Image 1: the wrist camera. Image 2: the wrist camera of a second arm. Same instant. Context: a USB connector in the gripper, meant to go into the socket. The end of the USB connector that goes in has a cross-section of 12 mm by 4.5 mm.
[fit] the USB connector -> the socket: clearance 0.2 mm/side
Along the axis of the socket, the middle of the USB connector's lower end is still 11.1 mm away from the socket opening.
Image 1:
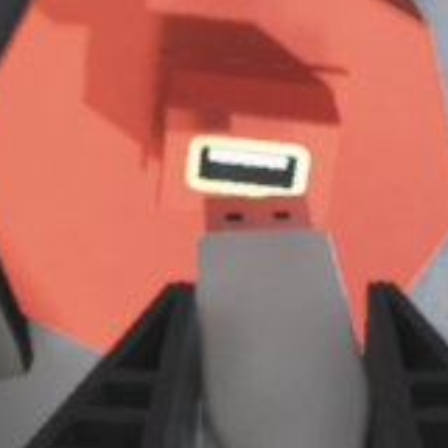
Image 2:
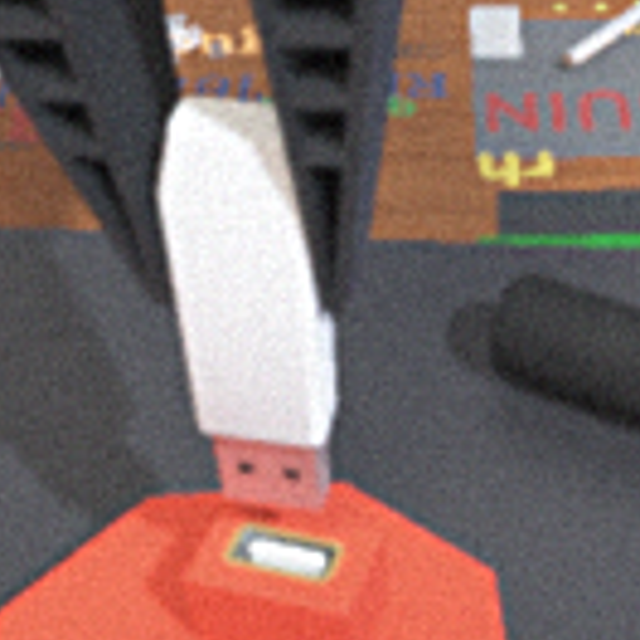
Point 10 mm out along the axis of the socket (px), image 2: (273, 496)
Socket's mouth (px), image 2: (283, 553)
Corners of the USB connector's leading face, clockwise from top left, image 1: (202, 195), (306, 191), (305, 225), (203, 229)
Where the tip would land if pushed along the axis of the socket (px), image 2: (288, 555)
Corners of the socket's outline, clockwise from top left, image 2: (245, 529), (337, 549), (323, 577), (230, 557)
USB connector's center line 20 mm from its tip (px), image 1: (268, 302)
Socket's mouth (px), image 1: (247, 167)
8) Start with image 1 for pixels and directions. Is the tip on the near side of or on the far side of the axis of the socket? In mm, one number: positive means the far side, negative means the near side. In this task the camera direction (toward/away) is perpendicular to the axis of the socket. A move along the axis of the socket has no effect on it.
0.3
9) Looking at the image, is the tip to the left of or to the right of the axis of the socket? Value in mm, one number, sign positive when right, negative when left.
0.7
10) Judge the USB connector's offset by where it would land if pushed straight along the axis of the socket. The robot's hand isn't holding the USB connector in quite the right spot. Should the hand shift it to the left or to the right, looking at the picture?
It should shift it to the left.
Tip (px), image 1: (254, 210)
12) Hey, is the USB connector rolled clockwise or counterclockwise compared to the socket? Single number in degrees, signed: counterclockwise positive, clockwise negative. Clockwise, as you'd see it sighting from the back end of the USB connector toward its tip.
8
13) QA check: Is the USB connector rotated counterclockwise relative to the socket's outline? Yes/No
Yes
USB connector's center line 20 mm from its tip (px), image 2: (261, 360)
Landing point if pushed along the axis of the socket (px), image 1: (253, 169)
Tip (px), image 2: (277, 492)
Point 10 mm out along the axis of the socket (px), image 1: (248, 204)
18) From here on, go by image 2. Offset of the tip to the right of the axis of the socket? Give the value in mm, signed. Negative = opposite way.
0.5
